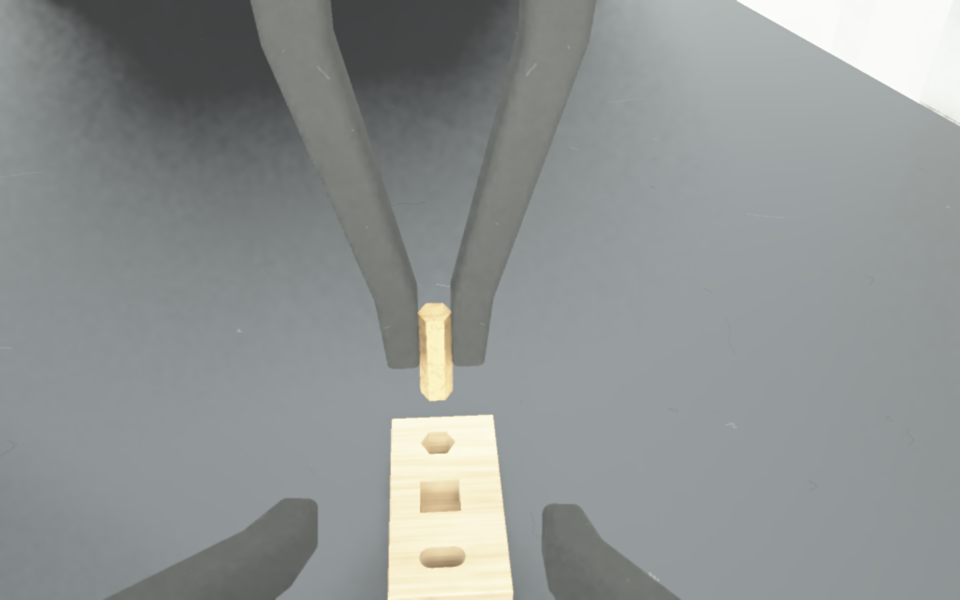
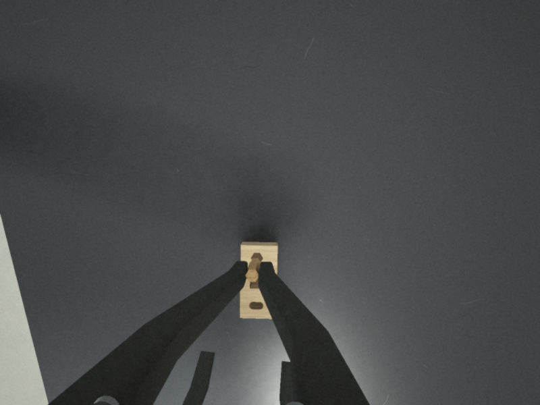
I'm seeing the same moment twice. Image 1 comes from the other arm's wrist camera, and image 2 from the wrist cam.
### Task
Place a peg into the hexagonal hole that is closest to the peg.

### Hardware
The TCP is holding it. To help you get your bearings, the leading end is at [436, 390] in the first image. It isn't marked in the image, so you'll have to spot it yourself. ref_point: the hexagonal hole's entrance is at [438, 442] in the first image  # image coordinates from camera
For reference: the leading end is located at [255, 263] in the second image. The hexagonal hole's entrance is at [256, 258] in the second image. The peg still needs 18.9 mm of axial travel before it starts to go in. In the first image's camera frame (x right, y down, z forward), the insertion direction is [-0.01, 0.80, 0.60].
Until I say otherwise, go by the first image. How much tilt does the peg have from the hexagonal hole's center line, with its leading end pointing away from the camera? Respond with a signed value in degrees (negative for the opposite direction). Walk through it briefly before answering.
Leading end at [436, 390]
20 mm back along its center line: [435, 333]
If it were straight, that would be at [435, 333]
The difference has a component of 0.0 px closer to the camera
At about 2.44 px/mm, that's 0.0 / 2.44 = 0.0 mm
Its rear end leans asin(0.0 / 20) = 0° that way
=> 0
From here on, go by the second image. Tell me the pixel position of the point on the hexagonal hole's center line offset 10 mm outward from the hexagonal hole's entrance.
[256, 261]
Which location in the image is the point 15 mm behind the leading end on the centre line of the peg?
[253, 269]
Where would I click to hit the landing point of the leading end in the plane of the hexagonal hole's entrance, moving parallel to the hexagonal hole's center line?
[257, 256]
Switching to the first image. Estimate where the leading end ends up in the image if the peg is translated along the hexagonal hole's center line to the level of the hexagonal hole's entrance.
[438, 439]
